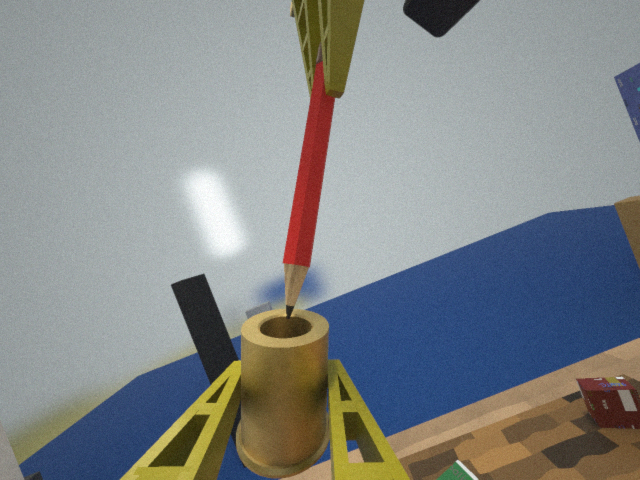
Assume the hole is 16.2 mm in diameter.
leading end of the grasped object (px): (288, 318)
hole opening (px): (286, 324)
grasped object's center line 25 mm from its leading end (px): (299, 245)
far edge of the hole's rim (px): (286, 314)
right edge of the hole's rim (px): (311, 323)
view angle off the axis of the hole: 66°
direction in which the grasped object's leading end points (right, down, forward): [-0.14, 0.98, -0.16]

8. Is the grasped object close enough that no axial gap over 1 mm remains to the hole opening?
yes
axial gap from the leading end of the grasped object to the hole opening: 0.3 mm
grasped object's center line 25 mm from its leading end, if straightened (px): (289, 243)
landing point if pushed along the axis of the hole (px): (288, 319)

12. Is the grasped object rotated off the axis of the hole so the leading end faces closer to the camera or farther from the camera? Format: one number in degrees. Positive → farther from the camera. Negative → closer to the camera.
-12

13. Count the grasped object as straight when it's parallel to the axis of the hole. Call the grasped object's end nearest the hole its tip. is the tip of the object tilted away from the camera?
no

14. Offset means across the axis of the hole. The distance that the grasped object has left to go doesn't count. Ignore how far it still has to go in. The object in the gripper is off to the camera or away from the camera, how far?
Away from the camera, 3.6 mm.

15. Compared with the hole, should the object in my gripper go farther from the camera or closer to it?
It should go closer to the camera.

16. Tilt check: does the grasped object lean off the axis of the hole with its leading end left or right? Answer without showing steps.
left

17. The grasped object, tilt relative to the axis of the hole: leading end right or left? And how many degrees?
9° left
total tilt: 15°
